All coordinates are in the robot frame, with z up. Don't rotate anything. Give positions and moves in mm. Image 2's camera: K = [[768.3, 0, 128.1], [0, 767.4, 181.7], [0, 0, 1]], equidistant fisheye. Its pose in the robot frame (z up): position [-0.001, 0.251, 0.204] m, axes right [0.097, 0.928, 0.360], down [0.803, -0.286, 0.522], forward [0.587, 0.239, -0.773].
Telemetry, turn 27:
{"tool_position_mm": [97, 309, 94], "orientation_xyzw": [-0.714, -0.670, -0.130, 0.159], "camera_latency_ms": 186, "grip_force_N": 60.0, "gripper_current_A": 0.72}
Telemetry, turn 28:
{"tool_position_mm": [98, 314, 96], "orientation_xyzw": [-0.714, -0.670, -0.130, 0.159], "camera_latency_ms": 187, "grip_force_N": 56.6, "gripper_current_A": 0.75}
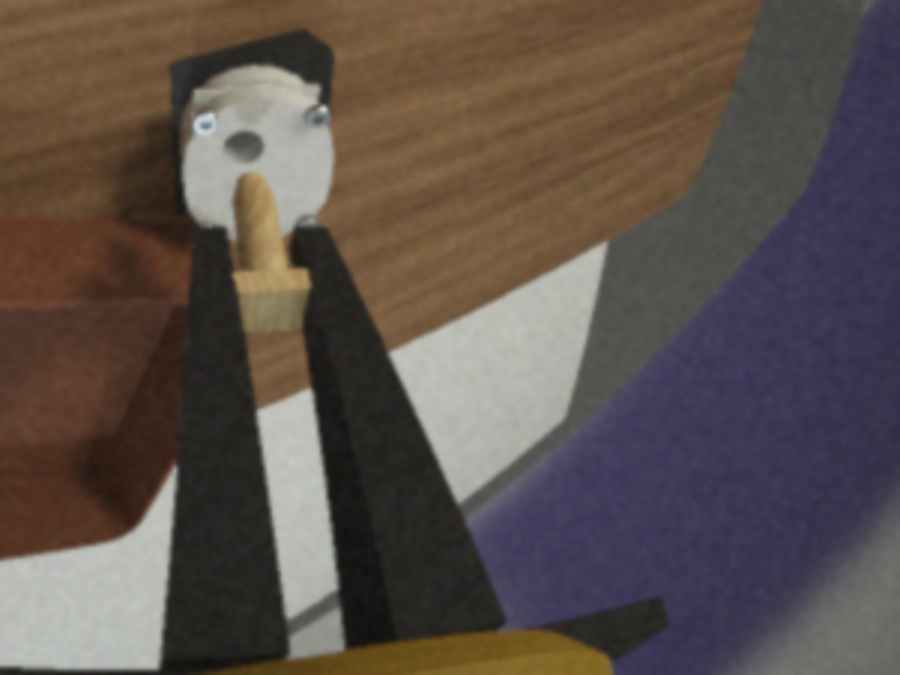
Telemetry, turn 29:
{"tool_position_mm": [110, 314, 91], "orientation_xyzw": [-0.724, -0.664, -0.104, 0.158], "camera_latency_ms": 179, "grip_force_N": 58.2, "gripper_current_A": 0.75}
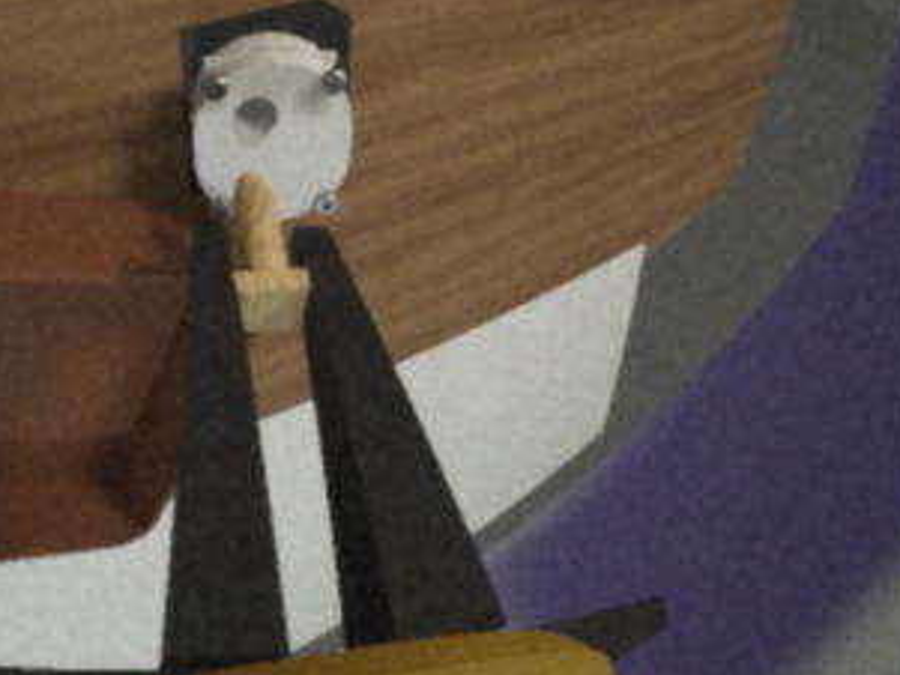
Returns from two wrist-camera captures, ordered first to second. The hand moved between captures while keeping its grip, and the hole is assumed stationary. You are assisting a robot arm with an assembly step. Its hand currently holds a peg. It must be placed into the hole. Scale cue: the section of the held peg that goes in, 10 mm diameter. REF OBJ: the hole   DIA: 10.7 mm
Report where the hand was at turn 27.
[97, 309, 94]
